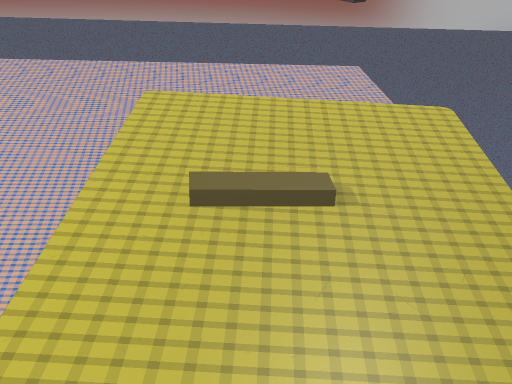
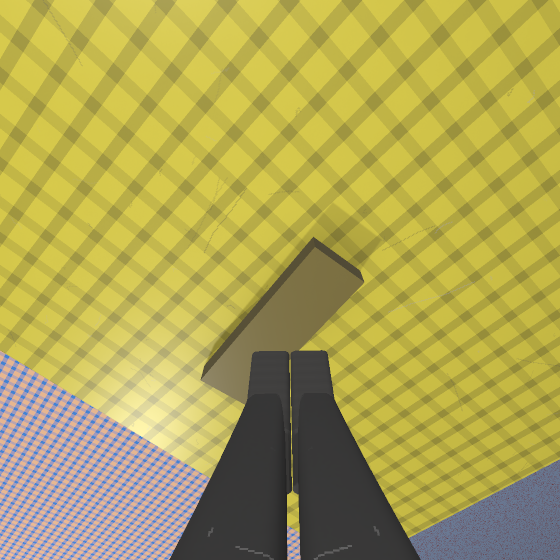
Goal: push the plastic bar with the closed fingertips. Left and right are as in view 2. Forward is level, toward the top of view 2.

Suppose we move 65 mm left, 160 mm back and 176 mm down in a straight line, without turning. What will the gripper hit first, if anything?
The plastic bar
